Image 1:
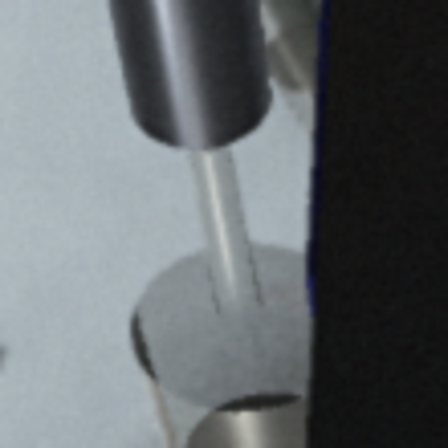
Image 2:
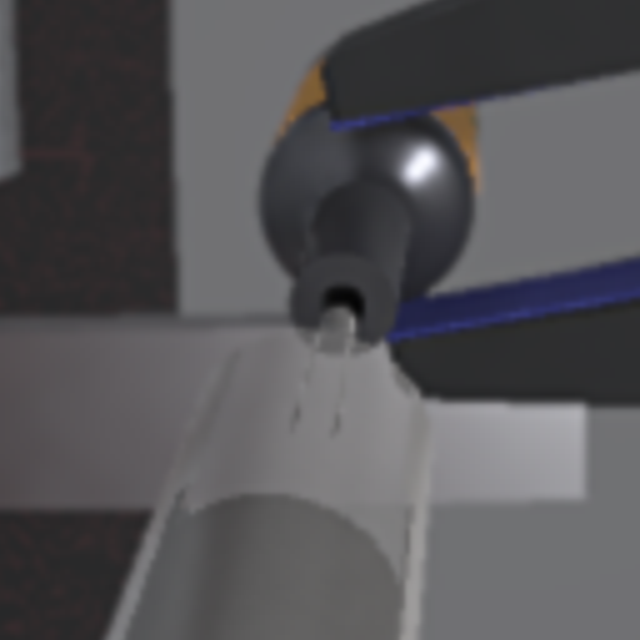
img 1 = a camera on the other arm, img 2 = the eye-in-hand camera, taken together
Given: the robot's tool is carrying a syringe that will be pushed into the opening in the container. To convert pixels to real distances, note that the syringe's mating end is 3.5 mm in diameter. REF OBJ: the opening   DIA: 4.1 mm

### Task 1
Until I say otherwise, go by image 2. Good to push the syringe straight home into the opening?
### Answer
Yes. It's lined up and straight, so push it straight in.
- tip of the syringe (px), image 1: (207, 137)
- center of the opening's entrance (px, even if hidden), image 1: (200, 99)
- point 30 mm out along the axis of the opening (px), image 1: (246, 340)
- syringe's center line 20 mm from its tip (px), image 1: (237, 299)
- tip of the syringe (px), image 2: (338, 322)
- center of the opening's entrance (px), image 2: (342, 305)
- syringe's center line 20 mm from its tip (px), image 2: (316, 421)
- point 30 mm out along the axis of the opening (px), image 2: (307, 456)
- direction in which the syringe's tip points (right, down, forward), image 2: [0.00, -0.28, 0.96]
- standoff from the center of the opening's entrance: 4.0 mm
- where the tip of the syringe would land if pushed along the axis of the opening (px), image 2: (342, 305)
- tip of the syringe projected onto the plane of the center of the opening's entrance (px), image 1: (200, 99)

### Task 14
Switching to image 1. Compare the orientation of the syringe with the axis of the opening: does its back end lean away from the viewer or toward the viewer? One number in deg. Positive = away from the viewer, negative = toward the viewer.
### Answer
0
